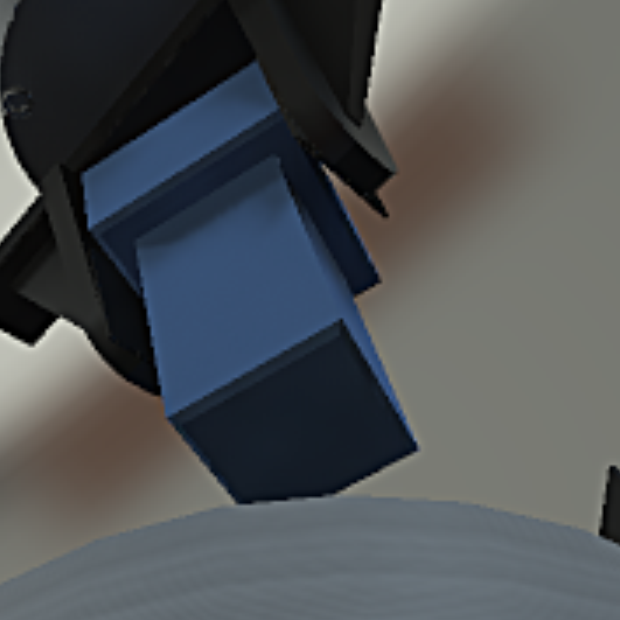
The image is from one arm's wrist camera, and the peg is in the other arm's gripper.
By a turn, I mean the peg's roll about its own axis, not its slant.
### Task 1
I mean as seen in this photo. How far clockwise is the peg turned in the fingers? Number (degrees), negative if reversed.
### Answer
17.0
